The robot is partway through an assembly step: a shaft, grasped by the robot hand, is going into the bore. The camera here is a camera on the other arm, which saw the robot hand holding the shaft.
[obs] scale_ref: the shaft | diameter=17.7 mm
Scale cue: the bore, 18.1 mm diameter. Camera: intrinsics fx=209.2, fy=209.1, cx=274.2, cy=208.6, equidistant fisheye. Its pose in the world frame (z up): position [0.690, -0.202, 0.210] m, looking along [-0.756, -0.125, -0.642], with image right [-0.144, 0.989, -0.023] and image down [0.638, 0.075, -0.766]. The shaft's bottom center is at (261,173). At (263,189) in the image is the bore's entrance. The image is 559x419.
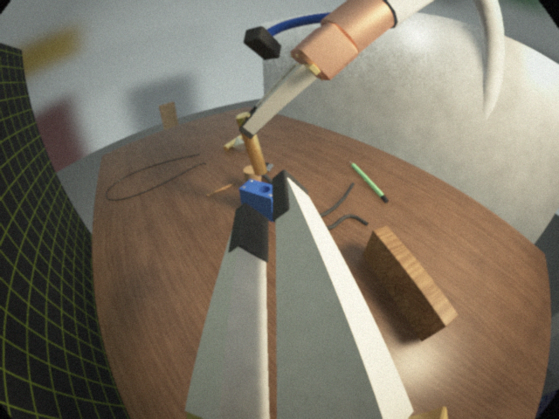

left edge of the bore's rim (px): (257,189)
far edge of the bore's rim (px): (263,185)
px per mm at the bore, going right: 0.7
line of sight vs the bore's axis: 56 degrees
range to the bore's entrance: 29.7 cm
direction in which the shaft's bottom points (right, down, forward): [0.23, 0.73, 0.64]
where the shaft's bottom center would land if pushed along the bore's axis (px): (262,189)
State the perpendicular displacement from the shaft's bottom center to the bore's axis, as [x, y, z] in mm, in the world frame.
[-0.5, 2.1, 0.0]
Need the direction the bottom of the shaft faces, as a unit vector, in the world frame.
[-0.05, 0.20, -0.98]
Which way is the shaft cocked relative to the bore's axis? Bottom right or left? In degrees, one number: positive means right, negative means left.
+12
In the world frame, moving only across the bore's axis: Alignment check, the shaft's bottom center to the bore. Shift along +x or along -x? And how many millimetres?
Hard to tell from this view: somewhere between 9 mm -x and 1 mm +x. A closer look or another angle would help.
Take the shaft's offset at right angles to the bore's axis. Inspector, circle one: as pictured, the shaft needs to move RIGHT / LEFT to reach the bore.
Right
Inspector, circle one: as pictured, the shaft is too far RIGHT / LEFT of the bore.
Left
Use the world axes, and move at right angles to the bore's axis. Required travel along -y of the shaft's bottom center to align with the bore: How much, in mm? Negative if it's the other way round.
-2
